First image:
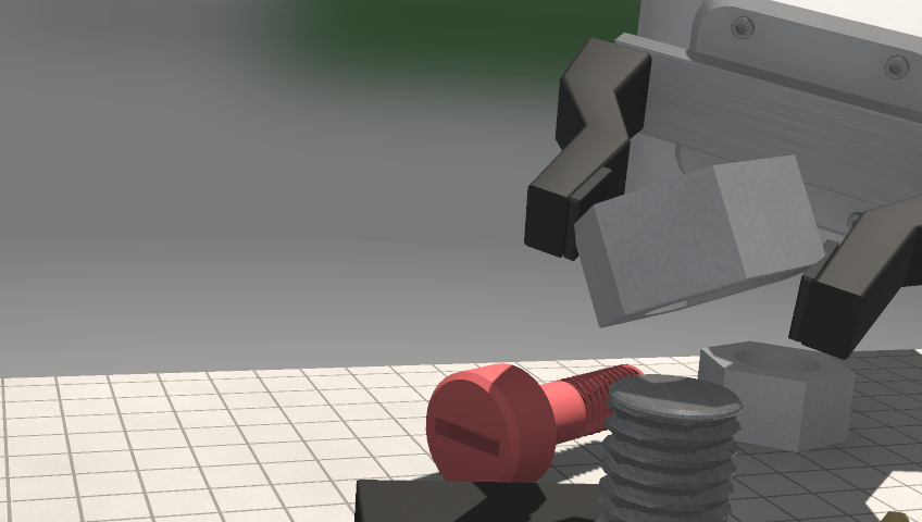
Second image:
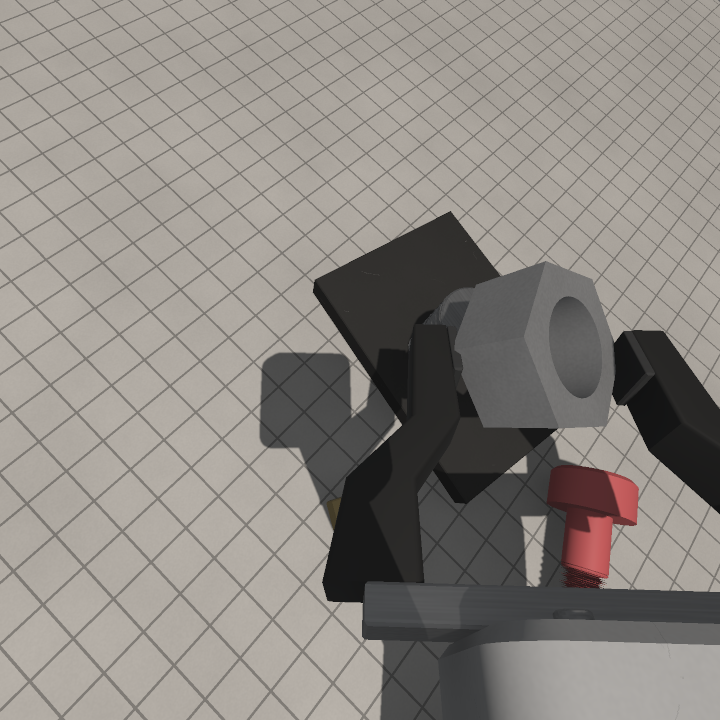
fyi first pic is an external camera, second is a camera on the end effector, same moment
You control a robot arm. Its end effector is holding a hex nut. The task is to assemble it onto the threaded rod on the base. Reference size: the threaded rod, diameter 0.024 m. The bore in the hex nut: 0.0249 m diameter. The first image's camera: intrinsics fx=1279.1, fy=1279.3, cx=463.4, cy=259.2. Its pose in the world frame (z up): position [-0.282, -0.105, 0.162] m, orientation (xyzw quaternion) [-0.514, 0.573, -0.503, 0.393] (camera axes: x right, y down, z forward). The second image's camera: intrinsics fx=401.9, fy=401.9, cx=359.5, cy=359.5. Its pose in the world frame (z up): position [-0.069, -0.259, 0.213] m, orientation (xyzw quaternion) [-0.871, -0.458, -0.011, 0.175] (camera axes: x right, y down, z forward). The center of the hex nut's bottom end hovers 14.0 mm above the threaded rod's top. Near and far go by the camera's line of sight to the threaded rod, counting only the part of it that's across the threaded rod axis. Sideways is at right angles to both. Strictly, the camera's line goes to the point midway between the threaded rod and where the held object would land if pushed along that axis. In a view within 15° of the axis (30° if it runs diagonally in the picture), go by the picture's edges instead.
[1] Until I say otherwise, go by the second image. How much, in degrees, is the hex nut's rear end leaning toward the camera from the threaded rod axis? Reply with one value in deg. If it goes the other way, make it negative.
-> -16
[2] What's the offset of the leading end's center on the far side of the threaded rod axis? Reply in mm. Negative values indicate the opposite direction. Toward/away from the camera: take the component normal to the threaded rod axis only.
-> -10.3
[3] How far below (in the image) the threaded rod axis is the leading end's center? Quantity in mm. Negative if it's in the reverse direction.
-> 14.8
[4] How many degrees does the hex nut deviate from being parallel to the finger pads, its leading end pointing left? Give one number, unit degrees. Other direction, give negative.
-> 35
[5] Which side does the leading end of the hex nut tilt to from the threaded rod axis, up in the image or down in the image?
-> up
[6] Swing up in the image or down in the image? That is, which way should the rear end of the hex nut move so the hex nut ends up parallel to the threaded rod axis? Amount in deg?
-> up, 21°
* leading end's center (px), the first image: (709, 296)
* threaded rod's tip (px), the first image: (675, 391)
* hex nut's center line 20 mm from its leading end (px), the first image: (679, 194)
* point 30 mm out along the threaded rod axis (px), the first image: (692, 222)
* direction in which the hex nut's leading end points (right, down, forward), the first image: [0.26, 0.96, -0.13]
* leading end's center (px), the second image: (504, 357)
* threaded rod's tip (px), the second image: (474, 318)
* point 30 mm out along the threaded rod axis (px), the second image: (527, 272)
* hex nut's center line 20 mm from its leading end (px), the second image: (575, 347)
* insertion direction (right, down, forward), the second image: [-0.18, 0.30, 0.94]
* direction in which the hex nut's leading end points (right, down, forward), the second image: [-0.58, 0.12, 0.81]
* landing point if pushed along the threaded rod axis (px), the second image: (481, 370)
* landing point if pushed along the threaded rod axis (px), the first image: (701, 369)
